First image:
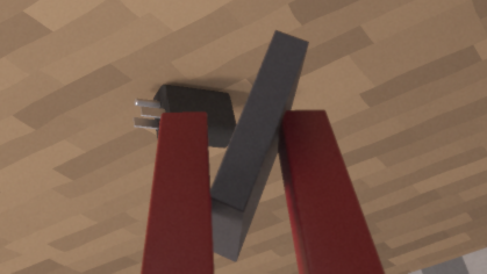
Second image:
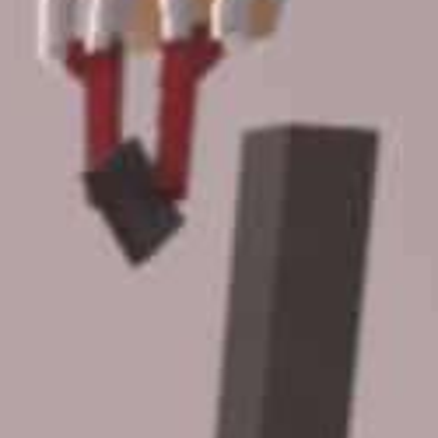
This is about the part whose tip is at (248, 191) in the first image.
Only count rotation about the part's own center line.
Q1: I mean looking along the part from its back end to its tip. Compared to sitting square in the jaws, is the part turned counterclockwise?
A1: No
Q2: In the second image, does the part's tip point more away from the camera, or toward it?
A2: Toward
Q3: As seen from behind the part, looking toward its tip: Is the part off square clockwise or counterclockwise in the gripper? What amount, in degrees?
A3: 24 degrees clockwise
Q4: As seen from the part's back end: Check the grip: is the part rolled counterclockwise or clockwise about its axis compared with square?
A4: Clockwise
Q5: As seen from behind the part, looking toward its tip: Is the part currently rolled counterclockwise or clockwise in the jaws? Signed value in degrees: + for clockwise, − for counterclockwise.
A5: 24
